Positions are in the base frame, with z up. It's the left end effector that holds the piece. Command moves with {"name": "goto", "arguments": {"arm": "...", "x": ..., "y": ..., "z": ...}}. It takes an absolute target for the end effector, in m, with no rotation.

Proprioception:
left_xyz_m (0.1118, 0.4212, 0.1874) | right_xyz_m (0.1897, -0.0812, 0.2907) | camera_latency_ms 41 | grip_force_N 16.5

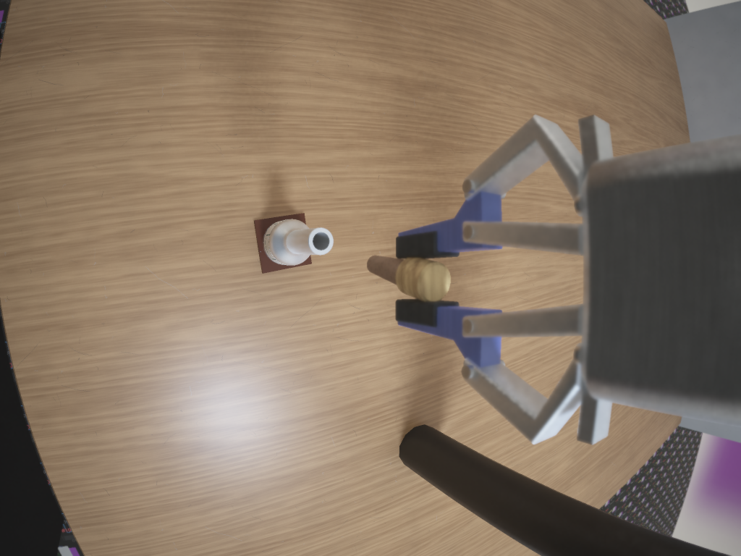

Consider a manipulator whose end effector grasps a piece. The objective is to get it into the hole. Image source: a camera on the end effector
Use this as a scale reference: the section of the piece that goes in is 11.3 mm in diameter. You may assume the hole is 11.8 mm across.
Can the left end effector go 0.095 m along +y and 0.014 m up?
{"name": "goto", "arguments": {"arm": "left", "x": 0.1118, "y": 0.5162, "z": 0.2014}}

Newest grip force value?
16.5 N
